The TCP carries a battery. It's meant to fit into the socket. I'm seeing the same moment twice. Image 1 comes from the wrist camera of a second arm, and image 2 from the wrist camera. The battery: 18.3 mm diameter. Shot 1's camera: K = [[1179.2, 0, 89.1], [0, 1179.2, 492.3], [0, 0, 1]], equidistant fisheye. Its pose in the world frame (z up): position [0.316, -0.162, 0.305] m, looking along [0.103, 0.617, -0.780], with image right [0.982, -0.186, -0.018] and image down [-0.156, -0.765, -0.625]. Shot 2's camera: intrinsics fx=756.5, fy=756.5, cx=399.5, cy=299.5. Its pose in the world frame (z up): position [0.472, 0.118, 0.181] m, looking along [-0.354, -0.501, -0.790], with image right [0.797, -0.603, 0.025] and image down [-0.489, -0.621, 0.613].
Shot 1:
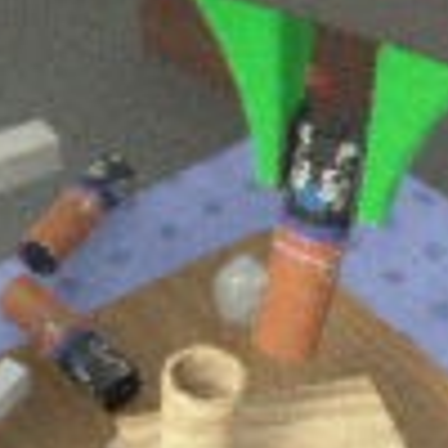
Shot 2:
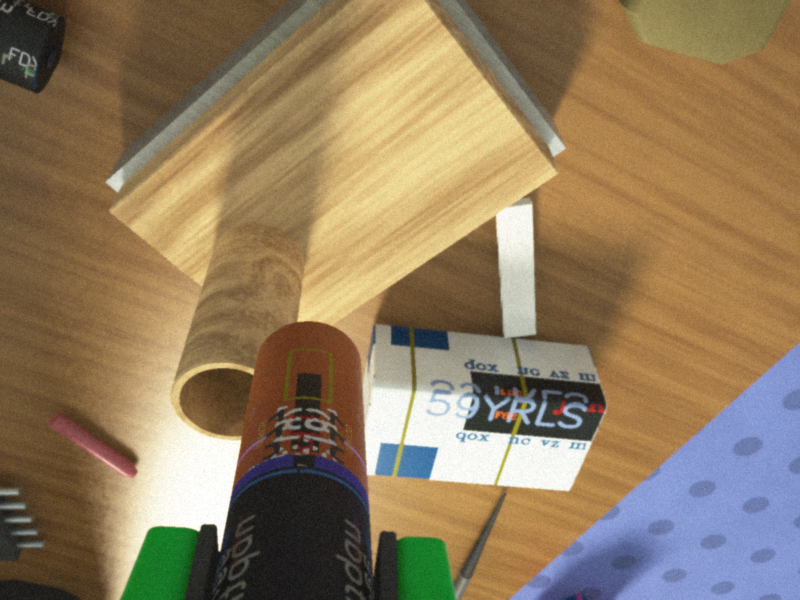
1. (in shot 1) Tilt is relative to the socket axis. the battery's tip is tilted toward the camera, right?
yes
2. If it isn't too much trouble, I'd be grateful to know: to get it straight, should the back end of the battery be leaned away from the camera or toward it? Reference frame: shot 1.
Toward
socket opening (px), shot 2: (228, 403)
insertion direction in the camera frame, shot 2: [-0.03, -0.61, 0.79]
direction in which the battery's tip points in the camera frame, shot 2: [-0.07, -0.43, 0.90]
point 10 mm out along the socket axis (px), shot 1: (206, 348)
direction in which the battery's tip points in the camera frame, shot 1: [-0.12, 0.74, 0.66]
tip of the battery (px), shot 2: (309, 366)
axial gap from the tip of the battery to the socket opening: 6.3 mm
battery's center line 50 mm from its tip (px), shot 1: (326, 179)
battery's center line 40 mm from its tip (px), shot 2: (298, 527)
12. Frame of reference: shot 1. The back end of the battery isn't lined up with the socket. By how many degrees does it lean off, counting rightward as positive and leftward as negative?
+6°
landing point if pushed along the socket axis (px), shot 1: (282, 359)
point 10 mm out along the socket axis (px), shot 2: (220, 443)
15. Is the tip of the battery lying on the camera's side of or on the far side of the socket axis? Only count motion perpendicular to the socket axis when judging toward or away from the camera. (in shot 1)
far side
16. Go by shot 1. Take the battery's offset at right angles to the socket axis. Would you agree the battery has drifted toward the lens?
No
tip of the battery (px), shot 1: (284, 342)
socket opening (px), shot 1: (204, 374)
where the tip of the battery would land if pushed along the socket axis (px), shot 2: (311, 342)
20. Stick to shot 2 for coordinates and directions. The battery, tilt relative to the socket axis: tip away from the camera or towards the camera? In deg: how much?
away, 12°
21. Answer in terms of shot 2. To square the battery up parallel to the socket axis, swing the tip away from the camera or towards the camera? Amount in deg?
towards, 12°
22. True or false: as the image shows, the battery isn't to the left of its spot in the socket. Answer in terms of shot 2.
True
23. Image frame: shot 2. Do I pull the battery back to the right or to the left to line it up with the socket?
left
